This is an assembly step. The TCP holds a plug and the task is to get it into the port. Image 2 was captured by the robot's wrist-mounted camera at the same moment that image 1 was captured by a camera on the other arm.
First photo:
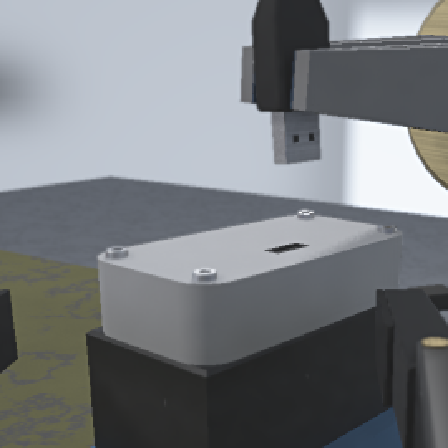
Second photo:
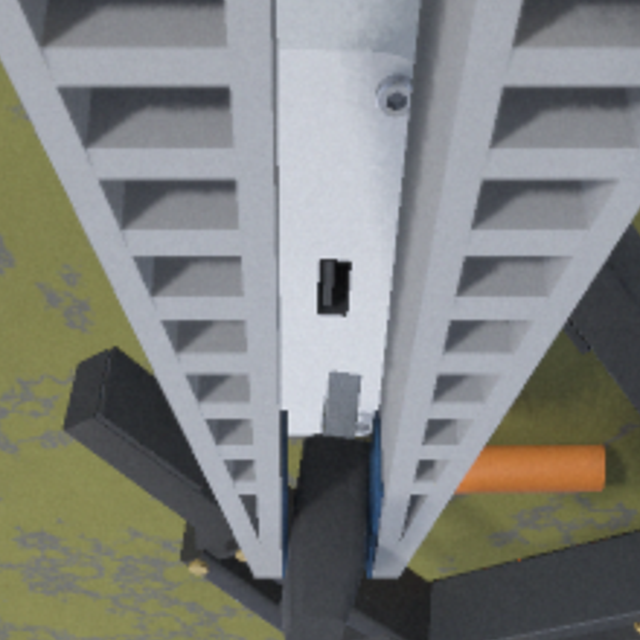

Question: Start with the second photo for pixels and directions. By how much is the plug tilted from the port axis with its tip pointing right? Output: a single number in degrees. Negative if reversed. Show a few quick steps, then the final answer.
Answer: Tip at (340, 396)
30 mm back along its center line: (320, 586)
If it were straight, that would be at (334, 584)
The difference has a component of 14.5 px left
At about 7.59 px/mm, that's 14.5 / 7.59 = 1.9 mm
Its tail end leans asin(1.9 / 30) = 4° that way, so its tip points right
=> 4

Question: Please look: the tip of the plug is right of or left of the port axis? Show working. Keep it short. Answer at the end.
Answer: Tip at (340, 396), port at (333, 288)
Gap along the axis ≈ 21.2 mm
Pushed straight in, it lands at (344, 281)
Its miss has a component of 10.5 px right
Scale that way ≈ 6.58 px/mm
Offset = 10.5 / 6.58 = 1.6 mm
=> right

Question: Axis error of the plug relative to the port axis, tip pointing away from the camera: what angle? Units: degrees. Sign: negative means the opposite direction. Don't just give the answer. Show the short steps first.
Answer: Tip at (340, 396)
30 mm back along its center line: (320, 586)
If it were straight, that would be at (334, 584)
The difference has a component of 3.1 px away from the camera
At about 3.36 px/mm, that's 3.1 / 3.36 = 0.9 mm
Its tail end leans asin(0.9 / 30) = 2° that way, so its tip points towards the camera
=> -2
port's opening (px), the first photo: (287, 248)
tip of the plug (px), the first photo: (298, 161)
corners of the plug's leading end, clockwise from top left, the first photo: (273, 164), (308, 159), (321, 159), (286, 164)
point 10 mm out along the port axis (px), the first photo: (287, 208)
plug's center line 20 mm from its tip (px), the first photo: (293, 74)
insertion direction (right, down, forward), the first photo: [-0.03, 0.94, 0.33]
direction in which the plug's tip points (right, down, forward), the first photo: [0.04, 0.95, 0.32]
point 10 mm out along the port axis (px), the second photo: (331, 341)
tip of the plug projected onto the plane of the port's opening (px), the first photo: (296, 247)
